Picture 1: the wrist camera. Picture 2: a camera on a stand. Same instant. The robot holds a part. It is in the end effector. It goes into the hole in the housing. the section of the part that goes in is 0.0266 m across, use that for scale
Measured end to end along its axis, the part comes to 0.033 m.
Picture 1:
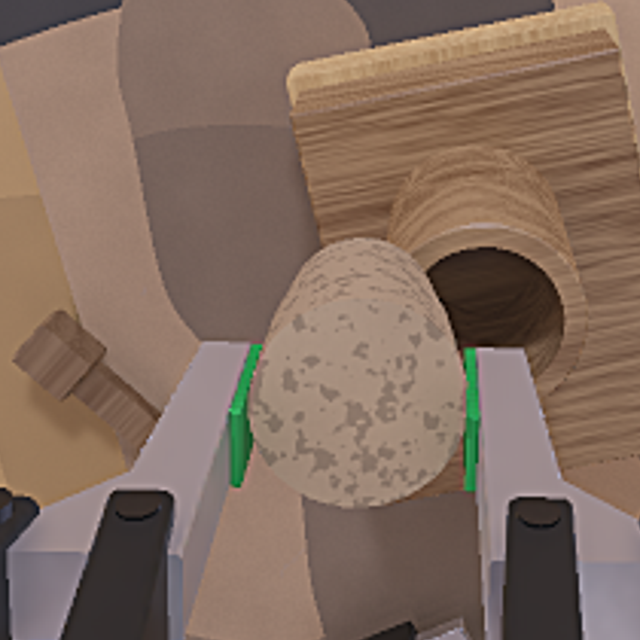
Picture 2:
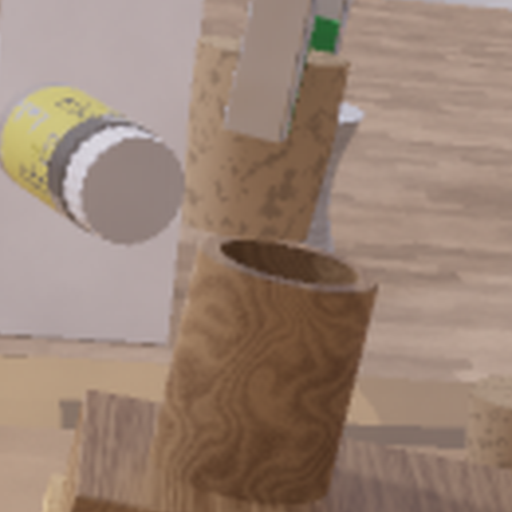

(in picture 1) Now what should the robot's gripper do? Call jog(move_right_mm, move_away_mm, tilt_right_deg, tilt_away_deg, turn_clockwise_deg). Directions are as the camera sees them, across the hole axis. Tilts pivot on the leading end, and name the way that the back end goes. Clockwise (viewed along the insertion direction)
jog(19.8, 6.7, -3, 5, 0)
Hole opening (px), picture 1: (483,323)
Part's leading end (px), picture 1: (361,307)
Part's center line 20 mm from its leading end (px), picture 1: (360,360)
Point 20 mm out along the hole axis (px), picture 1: (489,385)
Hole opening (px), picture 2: (290,262)
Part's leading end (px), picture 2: (245,229)
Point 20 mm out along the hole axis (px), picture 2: (314,162)
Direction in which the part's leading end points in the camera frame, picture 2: [-0.17, 0.98, 0.08]
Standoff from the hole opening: 8.7 mm
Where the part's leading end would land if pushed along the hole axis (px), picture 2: (234,274)
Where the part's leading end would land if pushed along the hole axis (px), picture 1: (365,283)
